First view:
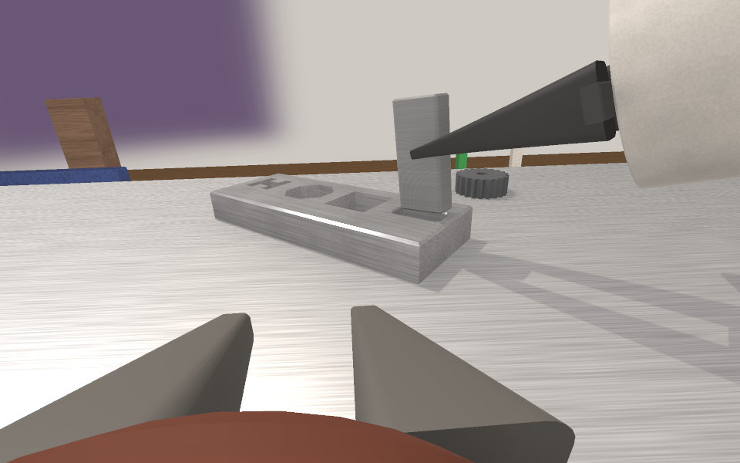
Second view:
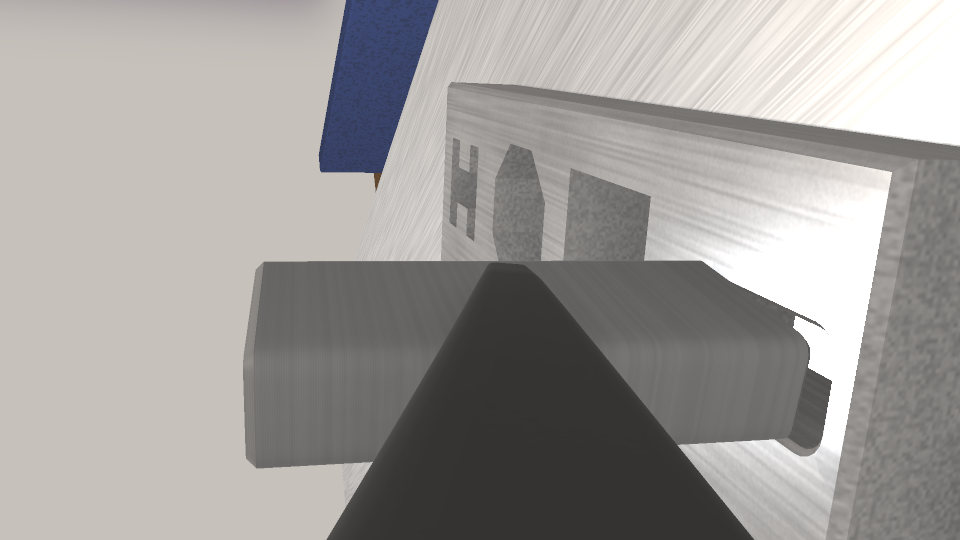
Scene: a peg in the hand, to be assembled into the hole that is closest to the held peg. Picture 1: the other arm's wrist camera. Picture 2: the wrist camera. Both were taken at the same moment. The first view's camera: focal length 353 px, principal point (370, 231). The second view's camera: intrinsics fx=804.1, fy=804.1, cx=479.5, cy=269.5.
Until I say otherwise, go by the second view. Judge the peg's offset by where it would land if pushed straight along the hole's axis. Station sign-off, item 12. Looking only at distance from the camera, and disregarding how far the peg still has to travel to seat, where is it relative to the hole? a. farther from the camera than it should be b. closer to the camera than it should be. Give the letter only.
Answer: b
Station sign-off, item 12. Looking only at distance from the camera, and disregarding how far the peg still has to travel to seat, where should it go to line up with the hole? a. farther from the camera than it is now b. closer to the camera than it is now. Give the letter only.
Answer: a
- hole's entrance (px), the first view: (419, 212)
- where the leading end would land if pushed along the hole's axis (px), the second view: (758, 340)
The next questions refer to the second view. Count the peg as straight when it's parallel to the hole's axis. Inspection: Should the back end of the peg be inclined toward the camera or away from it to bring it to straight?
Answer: The back end should be inclined 5° toward the camera.
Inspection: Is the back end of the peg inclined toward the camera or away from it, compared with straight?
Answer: The back end is inclined 5° away from the camera.
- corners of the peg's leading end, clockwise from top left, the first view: (401, 208), (412, 203), (451, 208), (440, 213)
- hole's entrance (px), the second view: (744, 353)
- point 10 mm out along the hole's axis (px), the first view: (419, 199)
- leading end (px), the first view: (425, 208)
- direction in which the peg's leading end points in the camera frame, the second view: [0.98, 0.00, 0.22]
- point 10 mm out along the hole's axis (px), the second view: (690, 357)
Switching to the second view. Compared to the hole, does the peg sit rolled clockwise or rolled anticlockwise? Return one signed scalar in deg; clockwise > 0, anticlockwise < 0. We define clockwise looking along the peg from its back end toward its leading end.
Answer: 5
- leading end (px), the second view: (743, 341)
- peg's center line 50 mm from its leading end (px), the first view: (421, 134)
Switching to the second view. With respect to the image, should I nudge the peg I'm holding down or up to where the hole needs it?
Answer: down
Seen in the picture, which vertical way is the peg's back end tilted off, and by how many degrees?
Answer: Up, 2°
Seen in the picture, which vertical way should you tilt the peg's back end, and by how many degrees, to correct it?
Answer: Down, 2°
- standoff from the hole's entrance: 3 mm
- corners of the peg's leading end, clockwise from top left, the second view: (703, 264), (813, 345), (792, 434), (690, 337)
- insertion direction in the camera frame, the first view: [0.03, 0.92, 0.38]
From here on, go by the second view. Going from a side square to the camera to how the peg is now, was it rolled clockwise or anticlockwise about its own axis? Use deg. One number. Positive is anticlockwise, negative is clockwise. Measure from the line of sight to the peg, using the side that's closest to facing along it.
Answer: -26
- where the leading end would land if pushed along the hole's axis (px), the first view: (425, 212)
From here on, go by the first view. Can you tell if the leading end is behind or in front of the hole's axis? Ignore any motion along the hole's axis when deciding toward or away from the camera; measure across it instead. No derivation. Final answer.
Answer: behind
